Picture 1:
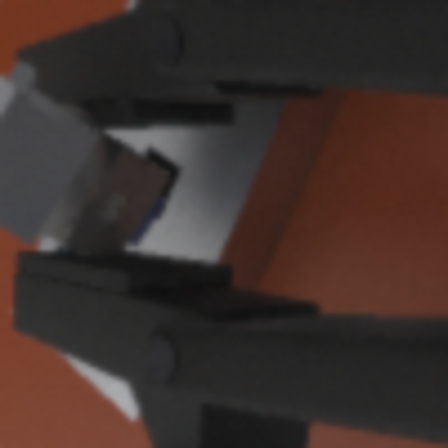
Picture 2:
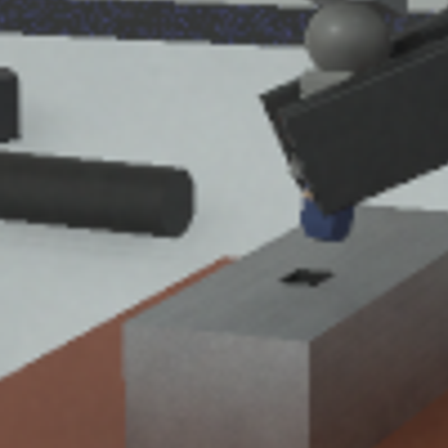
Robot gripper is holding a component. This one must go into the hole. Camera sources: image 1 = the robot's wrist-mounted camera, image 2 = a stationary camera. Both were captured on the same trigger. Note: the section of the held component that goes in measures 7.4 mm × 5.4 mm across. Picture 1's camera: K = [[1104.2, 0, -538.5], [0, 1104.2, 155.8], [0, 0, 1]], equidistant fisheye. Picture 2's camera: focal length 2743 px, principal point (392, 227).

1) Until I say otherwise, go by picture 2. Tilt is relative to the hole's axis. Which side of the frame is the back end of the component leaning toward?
Right
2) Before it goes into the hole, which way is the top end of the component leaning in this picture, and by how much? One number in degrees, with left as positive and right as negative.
-8°
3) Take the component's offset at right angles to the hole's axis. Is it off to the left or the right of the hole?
right
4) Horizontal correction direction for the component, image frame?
left
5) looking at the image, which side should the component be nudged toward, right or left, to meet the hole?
left
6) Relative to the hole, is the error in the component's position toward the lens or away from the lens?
Toward the lens
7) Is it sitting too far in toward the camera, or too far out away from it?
Too far in toward the camera
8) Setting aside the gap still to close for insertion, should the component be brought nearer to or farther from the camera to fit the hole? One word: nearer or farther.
farther
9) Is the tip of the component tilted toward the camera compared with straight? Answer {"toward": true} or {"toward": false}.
{"toward": true}
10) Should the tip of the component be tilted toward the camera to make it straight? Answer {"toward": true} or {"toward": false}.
{"toward": false}
